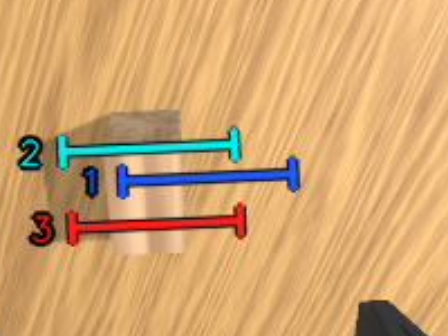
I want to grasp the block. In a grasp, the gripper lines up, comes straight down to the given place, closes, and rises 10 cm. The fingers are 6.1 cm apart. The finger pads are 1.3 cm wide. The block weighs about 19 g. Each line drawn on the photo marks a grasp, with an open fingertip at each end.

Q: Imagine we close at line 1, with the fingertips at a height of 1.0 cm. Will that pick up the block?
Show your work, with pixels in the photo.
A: Open fingertips: (122, 181) and (293, 173)
Way in: a finger hits the block at (114, 227).
Answer: No.
